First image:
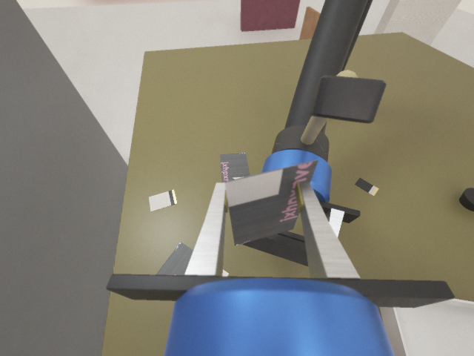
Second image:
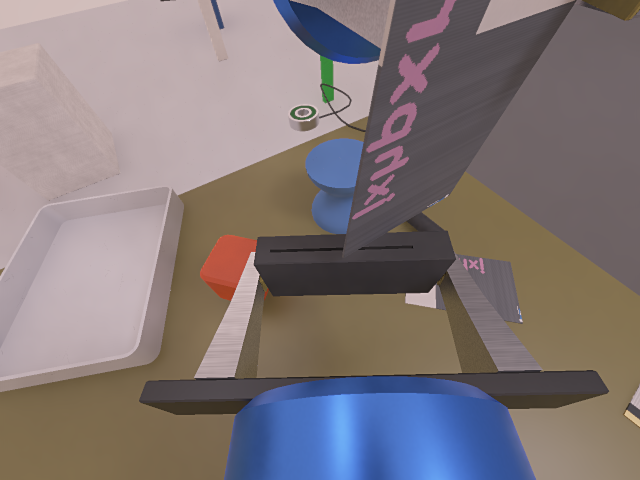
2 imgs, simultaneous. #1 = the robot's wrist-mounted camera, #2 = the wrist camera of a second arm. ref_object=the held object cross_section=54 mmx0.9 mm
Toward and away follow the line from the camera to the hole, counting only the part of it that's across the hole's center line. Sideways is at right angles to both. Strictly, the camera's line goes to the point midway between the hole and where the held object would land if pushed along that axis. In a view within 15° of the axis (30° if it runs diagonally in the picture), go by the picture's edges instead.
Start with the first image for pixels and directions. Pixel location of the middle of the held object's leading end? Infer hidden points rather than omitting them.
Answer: [264, 237]

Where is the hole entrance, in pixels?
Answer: [291, 237]

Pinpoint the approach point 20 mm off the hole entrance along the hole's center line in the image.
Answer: [296, 227]

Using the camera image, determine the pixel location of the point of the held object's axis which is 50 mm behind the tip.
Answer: [268, 206]

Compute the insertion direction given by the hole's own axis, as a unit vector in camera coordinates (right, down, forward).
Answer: [-0.02, 0.63, 0.78]

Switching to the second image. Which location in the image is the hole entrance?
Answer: [340, 249]

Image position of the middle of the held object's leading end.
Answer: [399, 223]

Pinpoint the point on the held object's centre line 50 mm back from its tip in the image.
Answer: [461, 94]

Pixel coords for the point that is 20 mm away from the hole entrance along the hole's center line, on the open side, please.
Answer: [340, 217]

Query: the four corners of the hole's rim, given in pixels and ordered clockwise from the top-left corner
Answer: [272, 249], [409, 245], [410, 248], [272, 252]

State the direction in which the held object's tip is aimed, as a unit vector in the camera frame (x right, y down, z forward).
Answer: [-0.02, 0.52, 0.85]

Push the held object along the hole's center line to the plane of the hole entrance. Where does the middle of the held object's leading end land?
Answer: [398, 228]

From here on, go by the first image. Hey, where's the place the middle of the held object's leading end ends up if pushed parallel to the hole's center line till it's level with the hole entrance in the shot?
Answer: [263, 238]

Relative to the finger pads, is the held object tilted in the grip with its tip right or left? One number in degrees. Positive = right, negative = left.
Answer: 0

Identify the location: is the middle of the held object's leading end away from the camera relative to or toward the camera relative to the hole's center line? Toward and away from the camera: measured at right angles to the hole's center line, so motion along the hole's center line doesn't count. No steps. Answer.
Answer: toward

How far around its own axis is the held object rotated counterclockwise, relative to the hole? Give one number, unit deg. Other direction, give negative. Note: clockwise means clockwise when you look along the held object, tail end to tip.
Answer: 33

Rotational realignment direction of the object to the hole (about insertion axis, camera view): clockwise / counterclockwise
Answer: clockwise

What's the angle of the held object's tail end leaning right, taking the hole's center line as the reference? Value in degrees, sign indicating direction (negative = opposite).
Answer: -4

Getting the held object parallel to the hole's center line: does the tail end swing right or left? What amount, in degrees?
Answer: right, 4°

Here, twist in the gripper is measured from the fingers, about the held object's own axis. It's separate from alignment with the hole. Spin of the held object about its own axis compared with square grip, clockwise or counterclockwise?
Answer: counterclockwise

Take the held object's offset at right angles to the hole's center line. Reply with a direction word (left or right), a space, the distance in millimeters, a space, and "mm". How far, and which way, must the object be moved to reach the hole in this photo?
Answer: right 21 mm

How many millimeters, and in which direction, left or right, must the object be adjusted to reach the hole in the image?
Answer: 21 mm, right
